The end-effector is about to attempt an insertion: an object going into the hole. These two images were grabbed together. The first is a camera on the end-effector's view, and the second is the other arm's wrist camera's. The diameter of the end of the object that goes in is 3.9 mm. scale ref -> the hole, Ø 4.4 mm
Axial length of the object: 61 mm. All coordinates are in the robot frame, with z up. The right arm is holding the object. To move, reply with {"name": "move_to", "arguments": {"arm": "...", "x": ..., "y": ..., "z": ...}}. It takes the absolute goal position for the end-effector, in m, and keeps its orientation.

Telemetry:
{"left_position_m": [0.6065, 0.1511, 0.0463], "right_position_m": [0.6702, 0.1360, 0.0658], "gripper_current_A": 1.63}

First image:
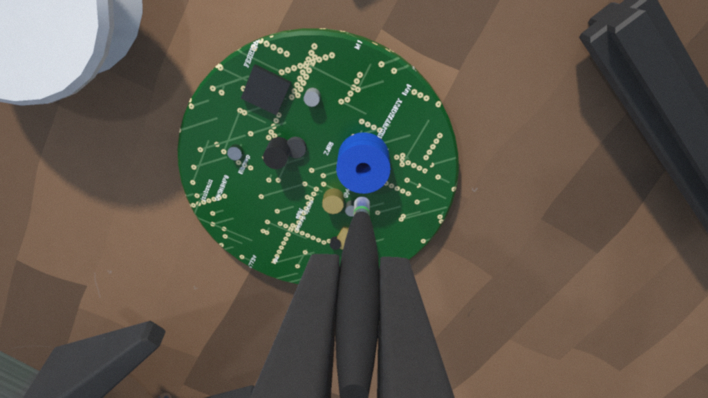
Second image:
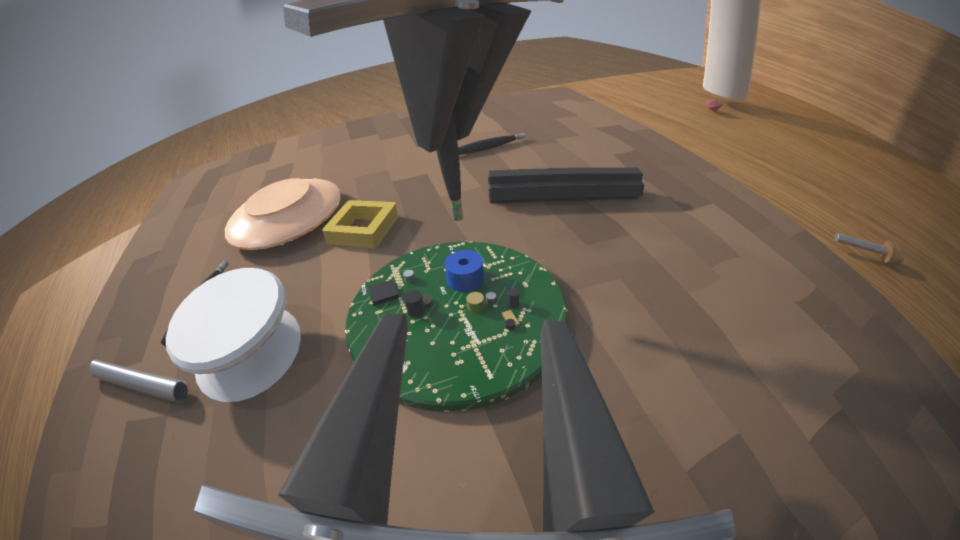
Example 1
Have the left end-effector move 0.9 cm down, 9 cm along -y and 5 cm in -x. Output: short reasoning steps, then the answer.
Now at [0.6065, 0.1511, 0.0463]
Move by [-0.0500, -0.0900, -0.0090]
x: 0.6065 - 0.0500 = 0.5565
y: 0.1511 - 0.0900 = 0.0611
z: 0.0463 - 0.0090 = 0.0373
So: {"name": "move_to", "arguments": {"arm": "left", "x": 0.5565, "y": 0.0611, "z": 0.0373}}
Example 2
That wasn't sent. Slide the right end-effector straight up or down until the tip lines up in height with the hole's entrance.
{"name": "move_to", "arguments": {"arm": "right", "x": 0.6702, "y": 0.1360, "z": 0.0453}}
